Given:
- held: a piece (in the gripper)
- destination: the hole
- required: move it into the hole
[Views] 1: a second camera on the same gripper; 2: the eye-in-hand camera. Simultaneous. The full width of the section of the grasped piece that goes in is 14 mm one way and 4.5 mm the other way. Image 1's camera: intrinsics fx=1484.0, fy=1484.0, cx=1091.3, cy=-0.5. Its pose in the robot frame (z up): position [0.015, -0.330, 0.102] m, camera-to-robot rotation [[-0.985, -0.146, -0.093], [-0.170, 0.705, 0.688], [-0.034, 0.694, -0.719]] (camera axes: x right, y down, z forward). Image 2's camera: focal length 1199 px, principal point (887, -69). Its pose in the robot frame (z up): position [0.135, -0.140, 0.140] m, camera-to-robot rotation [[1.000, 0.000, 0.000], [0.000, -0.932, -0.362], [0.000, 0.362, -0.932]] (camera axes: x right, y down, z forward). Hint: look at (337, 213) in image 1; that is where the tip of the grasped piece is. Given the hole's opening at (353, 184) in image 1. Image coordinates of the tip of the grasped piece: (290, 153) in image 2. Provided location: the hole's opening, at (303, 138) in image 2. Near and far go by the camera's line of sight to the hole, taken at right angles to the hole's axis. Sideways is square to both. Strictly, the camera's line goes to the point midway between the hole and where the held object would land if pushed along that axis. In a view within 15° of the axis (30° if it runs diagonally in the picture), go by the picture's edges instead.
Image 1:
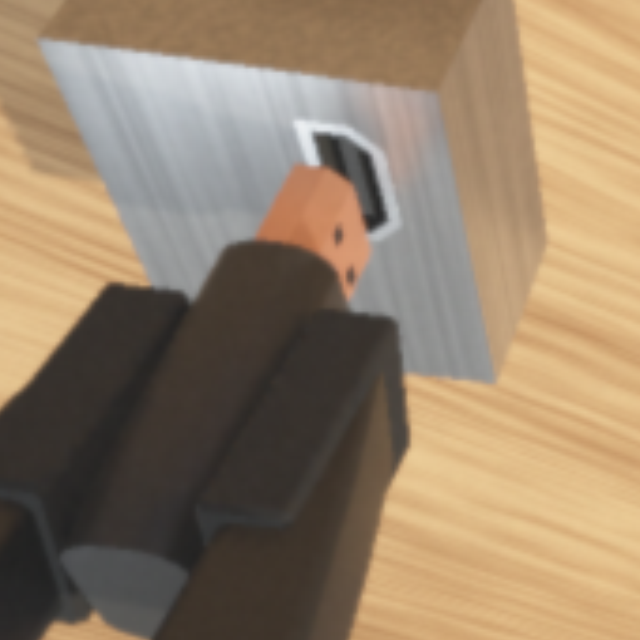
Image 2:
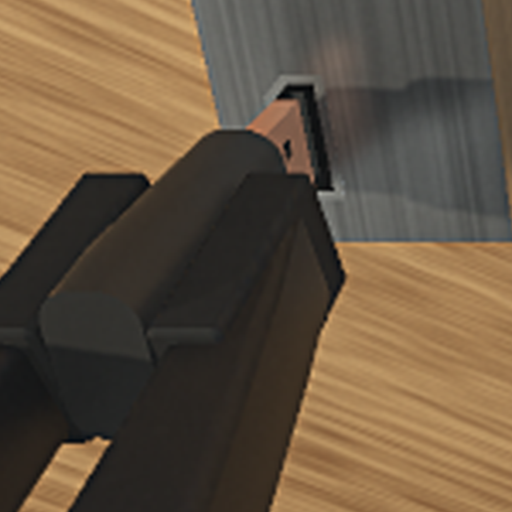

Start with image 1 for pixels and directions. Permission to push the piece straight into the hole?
Yes. It's lined up and straight, so slide it straight in.
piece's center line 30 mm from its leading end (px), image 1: (177, 533)
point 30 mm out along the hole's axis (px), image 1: (199, 491)
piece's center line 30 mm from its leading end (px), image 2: (136, 329)
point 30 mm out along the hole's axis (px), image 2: (156, 306)
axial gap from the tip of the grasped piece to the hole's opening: 3.4 mm
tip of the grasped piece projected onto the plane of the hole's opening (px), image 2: (303, 138)
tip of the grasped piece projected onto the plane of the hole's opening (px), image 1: (352, 184)
